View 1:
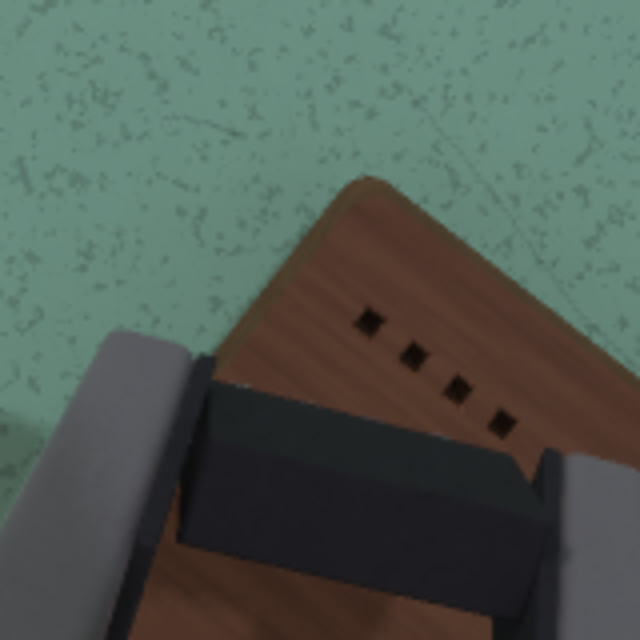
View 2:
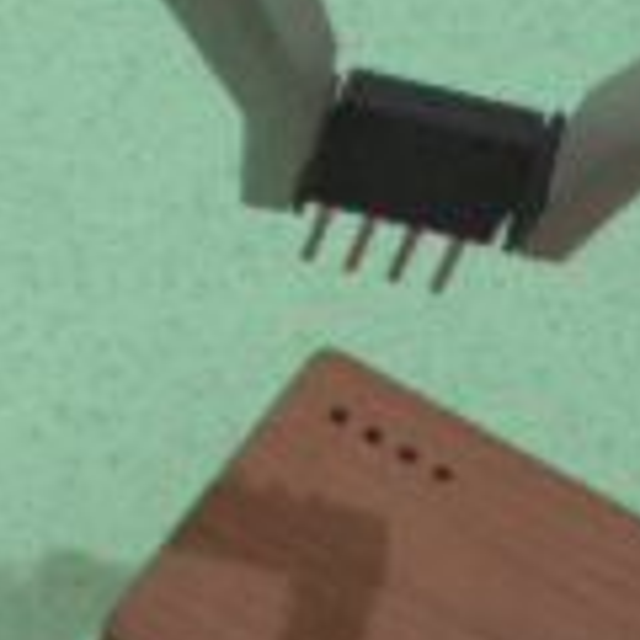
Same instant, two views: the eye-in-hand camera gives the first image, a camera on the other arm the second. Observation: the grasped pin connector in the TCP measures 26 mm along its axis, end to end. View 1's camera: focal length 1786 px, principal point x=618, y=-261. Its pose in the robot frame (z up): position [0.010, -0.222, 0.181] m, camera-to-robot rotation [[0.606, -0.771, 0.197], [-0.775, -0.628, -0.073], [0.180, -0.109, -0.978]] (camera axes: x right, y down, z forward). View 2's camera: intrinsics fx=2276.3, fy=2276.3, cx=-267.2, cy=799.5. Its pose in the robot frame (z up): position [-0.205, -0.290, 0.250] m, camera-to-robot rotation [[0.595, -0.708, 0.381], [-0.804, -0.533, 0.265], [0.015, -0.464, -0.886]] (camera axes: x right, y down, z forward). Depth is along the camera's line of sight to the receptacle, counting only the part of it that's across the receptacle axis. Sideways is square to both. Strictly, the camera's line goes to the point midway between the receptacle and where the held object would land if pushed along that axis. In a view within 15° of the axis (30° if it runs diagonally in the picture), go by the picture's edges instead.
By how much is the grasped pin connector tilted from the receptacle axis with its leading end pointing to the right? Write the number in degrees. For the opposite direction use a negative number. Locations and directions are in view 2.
-2

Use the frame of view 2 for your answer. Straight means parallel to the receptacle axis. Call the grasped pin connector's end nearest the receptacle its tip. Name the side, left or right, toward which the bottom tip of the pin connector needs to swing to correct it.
right

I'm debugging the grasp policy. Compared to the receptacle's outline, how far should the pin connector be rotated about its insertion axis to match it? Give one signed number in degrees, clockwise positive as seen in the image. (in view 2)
21°

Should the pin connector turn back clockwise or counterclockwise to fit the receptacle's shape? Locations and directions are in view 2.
clockwise

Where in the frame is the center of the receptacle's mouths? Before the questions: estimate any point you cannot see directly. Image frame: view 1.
x=436, y=375

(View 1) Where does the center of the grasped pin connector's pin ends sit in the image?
x=337, y=420

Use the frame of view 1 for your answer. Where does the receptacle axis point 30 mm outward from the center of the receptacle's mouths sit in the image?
x=469, y=473

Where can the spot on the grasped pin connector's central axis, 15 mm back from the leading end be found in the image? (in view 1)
x=353, y=478

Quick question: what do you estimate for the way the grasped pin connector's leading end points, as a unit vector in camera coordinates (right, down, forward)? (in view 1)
[-0.22, 0.11, 0.97]

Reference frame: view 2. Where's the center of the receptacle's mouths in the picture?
x=390, y=444

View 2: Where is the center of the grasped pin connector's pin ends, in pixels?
x=370, y=272

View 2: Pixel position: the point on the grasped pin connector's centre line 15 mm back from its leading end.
x=411, y=181

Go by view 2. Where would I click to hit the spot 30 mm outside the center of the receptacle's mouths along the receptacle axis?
x=460, y=289

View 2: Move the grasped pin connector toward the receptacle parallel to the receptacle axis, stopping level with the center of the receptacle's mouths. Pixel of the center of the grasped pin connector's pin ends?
x=311, y=421

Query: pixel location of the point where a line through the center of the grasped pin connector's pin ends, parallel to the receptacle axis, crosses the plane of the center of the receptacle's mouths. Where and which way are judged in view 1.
x=329, y=335
